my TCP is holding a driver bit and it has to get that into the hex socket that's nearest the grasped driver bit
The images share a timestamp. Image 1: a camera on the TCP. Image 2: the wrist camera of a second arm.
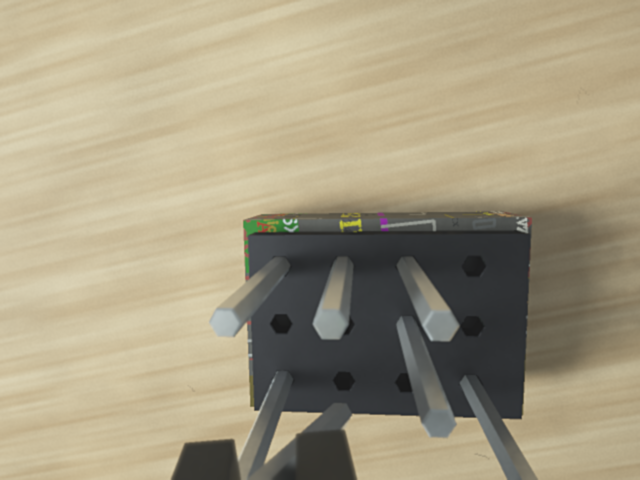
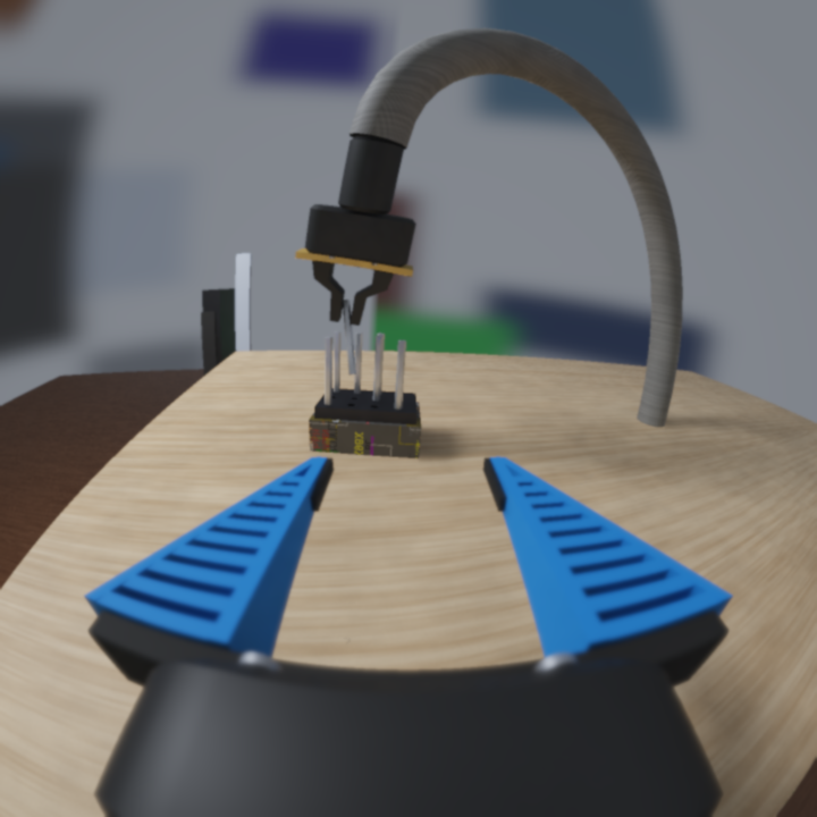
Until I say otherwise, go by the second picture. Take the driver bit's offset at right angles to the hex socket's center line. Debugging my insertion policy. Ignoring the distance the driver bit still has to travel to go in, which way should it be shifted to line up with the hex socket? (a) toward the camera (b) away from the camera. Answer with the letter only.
a
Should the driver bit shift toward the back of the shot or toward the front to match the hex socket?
Toward the front
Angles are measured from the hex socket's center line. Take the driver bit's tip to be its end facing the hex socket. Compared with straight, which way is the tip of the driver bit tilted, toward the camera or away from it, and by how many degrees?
Toward the camera, 18°
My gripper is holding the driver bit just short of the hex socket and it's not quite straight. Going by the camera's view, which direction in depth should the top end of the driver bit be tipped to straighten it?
Toward the camera
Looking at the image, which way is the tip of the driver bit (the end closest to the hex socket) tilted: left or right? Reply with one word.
right
